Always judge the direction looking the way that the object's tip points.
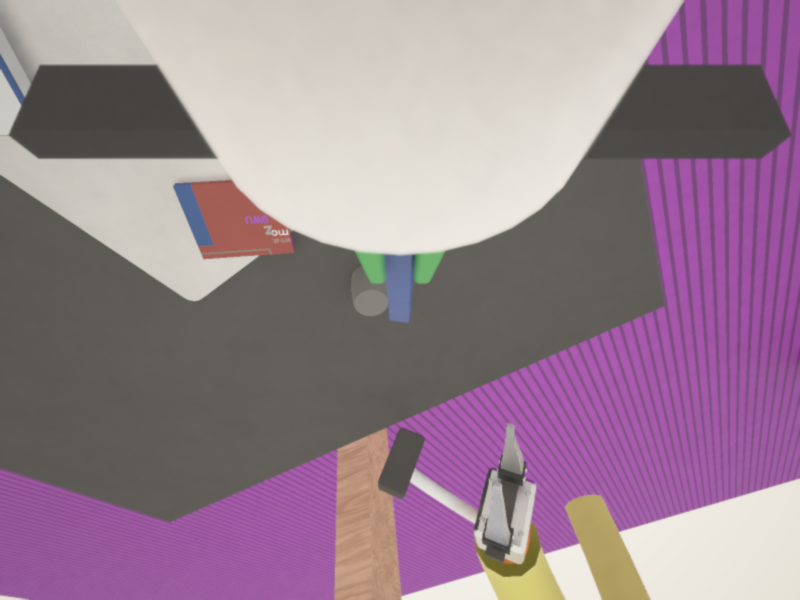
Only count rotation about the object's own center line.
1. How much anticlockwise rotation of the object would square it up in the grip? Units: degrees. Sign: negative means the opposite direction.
9
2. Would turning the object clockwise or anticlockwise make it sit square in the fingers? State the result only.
Anticlockwise
